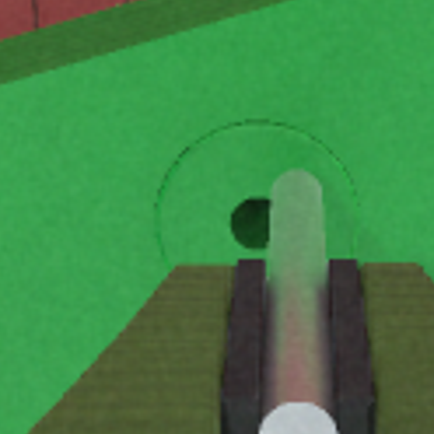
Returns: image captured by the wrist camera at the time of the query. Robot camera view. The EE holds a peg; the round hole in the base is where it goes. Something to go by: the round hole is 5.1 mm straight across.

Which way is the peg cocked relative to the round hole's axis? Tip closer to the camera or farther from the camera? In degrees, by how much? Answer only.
Farther, 3 degrees

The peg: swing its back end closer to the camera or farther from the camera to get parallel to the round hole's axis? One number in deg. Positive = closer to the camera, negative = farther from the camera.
-3

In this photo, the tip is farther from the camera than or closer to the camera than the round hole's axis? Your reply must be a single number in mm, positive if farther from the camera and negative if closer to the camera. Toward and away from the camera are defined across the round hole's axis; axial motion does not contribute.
-3.8

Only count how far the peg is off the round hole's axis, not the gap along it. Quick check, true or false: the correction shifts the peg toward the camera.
False

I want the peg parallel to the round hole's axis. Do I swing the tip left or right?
Left

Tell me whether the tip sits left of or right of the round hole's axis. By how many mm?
Right, 3.8 mm

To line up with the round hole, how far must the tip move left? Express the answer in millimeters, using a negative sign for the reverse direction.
+3.8
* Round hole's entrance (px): [257, 223]
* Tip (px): [296, 194]
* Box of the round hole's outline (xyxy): [230, 197, 285, 249]
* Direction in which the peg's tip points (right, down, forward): [-0.01, -0.17, 0.98]
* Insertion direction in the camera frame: [-0.07, -0.22, 0.97]
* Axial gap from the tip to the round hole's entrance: 5.1 mm
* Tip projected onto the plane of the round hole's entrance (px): [293, 178]
